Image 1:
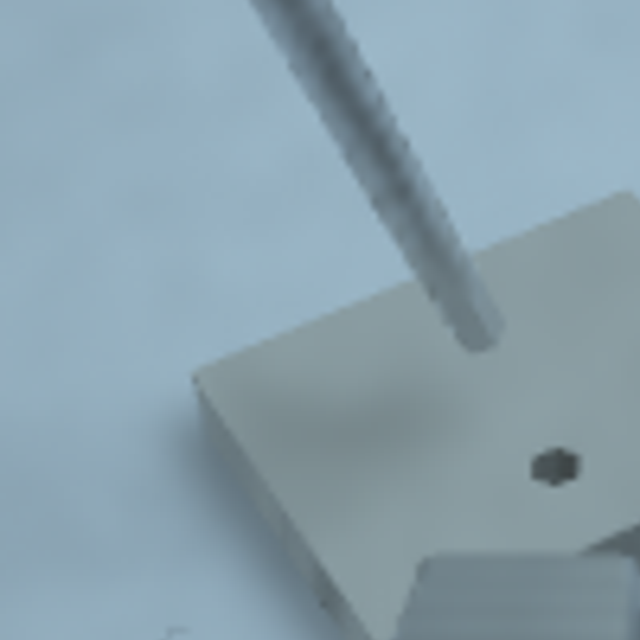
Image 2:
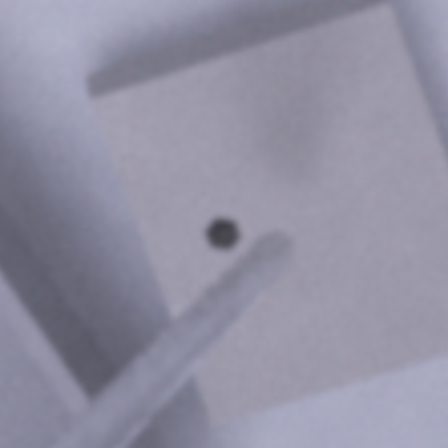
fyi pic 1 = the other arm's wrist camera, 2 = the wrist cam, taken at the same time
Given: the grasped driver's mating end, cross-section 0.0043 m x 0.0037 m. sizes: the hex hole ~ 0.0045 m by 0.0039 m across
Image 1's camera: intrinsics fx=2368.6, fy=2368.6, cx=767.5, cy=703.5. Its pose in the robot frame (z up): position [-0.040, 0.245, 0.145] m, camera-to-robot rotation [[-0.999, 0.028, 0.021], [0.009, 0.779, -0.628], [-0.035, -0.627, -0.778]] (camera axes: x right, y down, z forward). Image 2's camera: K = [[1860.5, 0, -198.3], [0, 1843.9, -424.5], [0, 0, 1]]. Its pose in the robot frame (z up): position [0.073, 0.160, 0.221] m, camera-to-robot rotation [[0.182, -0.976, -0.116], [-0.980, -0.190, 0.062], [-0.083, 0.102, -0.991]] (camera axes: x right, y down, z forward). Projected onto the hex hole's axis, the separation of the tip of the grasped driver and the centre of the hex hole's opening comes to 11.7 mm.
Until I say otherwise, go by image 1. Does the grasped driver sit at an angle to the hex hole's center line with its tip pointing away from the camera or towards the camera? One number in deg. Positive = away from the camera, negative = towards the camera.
24
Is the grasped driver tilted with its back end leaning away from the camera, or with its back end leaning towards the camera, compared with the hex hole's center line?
Towards
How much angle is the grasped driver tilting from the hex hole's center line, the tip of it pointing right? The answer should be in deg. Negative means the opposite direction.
8
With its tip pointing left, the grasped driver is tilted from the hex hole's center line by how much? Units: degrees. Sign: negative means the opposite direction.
-8
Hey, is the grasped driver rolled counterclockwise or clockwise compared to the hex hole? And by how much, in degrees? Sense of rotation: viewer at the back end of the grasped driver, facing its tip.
Unclear from this view: probably between 28° clockwise and 0°. A closer look or another angle would help.
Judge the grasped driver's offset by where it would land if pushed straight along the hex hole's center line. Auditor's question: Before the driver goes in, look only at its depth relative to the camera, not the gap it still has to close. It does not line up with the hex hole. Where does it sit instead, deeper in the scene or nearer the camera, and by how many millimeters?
Deeper in the scene, 4.3 mm
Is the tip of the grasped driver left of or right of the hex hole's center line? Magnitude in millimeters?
4.3 mm left
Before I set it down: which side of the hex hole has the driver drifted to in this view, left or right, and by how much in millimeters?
Left, 4.3 millimeters
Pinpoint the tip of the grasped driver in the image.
[480, 331]
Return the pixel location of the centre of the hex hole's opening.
[556, 467]
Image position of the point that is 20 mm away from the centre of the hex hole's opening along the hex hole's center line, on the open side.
[528, 277]
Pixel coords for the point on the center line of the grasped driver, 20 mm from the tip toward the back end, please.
[416, 219]
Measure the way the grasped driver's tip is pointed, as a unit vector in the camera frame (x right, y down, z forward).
[0.11, 0.24, 0.97]
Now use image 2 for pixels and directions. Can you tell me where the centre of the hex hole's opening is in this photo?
[222, 234]
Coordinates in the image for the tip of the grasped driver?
[278, 247]
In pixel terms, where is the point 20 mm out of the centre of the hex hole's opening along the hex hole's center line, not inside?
[249, 318]
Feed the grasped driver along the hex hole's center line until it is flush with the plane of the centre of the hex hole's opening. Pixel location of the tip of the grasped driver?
[261, 201]
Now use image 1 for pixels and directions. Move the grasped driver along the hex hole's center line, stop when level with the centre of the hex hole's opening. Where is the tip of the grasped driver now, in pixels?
[498, 438]
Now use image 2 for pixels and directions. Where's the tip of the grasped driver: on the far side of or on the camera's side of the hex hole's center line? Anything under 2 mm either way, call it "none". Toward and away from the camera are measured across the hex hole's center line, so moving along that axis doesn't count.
Camera's side
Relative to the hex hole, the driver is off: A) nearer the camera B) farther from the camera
A
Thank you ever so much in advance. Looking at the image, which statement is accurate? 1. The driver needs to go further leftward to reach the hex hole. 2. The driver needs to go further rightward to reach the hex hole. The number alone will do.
1
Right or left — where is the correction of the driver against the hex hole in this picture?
Left
